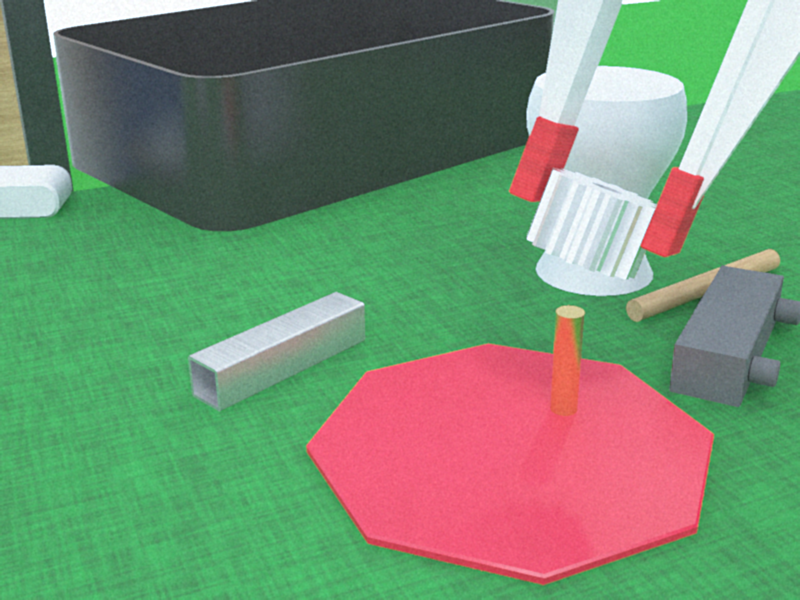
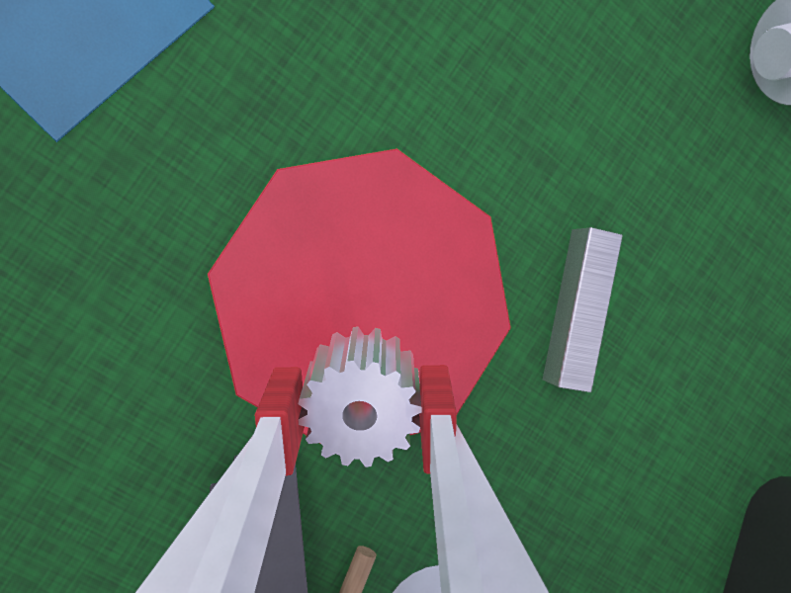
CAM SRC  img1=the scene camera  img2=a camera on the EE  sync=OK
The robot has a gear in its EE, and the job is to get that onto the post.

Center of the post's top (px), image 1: [570, 311]
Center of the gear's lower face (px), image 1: [580, 256]
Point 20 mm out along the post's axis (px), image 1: [574, 248]
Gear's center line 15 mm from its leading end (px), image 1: [600, 206]
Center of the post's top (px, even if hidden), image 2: [366, 380]
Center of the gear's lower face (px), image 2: [363, 376]
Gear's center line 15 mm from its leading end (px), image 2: [360, 404]
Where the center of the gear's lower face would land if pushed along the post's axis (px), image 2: [353, 364]
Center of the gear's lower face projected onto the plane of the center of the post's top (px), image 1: [575, 322]
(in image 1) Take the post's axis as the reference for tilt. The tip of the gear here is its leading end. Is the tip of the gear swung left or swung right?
It's swung left.
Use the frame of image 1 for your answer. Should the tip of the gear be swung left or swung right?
It should be swung right.
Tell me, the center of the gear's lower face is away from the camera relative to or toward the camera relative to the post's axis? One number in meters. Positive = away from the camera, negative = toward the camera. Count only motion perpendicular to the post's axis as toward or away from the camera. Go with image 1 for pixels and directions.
-0.007
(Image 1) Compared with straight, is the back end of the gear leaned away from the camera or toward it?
Away from the camera
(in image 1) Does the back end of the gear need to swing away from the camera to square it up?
No
